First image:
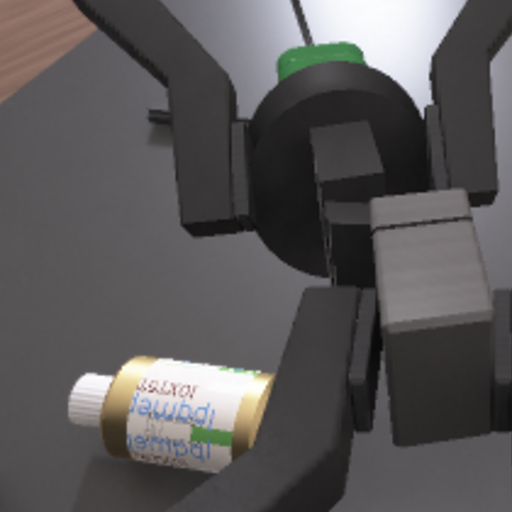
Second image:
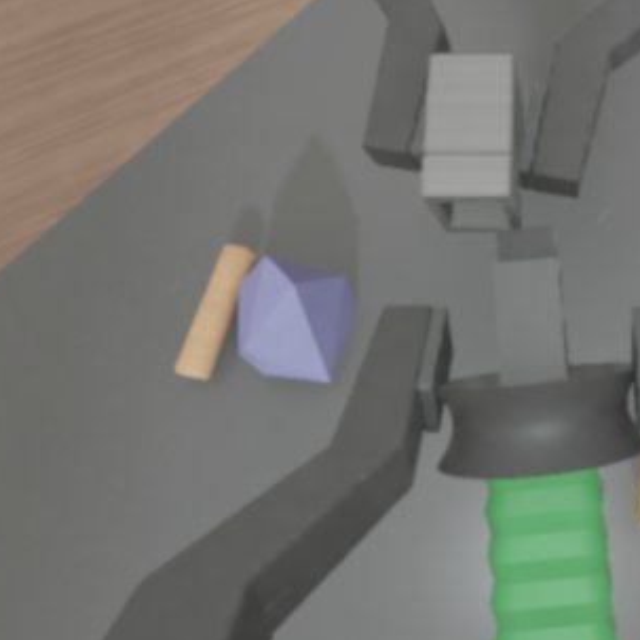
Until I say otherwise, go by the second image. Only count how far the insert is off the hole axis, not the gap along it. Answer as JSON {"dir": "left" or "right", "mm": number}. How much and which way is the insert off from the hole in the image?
{"dir": "right", "mm": 10}
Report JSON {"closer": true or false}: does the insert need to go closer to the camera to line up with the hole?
{"closer": true}
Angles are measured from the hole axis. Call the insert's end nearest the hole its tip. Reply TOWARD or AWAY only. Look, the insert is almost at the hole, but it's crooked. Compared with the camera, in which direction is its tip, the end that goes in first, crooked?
TOWARD
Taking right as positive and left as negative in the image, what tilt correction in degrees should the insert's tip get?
6°
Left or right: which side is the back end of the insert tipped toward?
Right
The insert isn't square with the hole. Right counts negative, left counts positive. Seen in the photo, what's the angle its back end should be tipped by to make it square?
6°
